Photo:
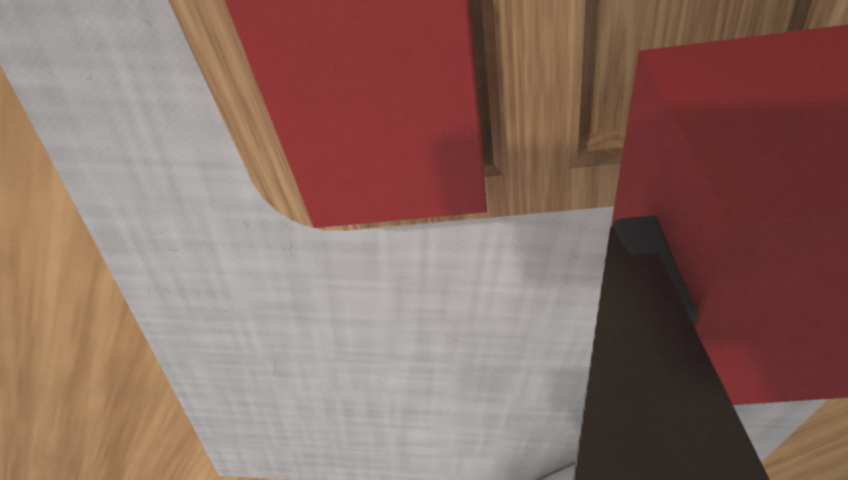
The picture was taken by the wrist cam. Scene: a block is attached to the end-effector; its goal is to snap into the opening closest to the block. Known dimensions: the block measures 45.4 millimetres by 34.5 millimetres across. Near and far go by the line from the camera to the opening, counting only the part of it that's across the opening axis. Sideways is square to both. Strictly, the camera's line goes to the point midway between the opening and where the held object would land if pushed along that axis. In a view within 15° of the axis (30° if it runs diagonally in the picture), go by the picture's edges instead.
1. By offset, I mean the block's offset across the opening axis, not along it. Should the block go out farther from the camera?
No
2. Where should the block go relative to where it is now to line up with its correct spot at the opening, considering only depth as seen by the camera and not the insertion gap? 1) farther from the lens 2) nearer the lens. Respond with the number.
2
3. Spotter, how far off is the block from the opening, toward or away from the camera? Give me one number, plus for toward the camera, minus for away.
-17 mm
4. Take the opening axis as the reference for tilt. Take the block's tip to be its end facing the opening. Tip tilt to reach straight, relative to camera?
4° away from the camera.
